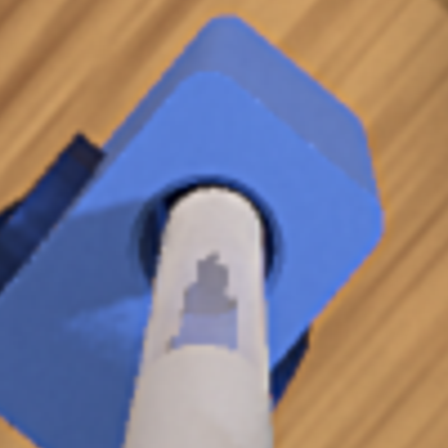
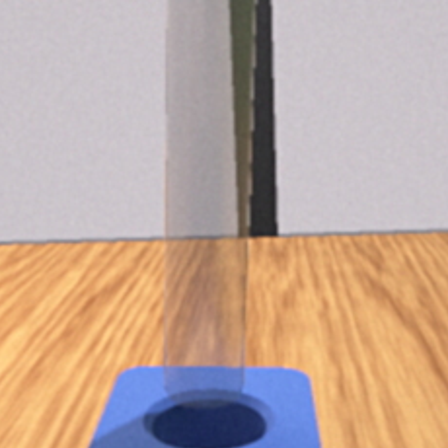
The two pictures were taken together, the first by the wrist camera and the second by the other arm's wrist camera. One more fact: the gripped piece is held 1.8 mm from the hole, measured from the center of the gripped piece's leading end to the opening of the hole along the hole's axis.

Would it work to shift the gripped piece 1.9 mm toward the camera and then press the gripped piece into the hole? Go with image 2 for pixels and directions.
Yes. It's already straight, so go ahead.
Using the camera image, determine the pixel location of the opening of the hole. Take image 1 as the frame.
(206, 251)
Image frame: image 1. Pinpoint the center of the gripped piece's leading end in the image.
(213, 234)
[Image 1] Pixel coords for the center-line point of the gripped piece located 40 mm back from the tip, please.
(202, 400)
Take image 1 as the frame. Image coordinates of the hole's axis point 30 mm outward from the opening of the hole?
(183, 366)
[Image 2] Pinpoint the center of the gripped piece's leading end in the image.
(203, 392)
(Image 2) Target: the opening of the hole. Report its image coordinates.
(209, 417)
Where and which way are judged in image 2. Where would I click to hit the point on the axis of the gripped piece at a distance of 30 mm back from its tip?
(209, 86)
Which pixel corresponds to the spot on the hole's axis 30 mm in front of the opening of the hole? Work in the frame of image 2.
(207, 108)
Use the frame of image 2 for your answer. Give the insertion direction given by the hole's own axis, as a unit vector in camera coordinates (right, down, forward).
[0.00, 0.97, 0.22]
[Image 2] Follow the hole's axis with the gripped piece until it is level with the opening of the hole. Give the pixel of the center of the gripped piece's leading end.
(203, 408)
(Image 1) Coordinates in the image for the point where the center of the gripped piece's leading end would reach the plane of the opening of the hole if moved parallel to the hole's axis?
(214, 229)
